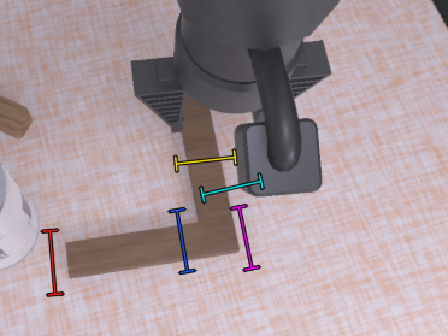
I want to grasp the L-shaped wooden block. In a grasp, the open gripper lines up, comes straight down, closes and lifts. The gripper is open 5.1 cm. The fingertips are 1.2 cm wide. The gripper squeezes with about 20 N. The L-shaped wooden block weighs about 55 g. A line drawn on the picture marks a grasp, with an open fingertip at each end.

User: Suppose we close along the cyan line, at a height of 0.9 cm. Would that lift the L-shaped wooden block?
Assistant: No
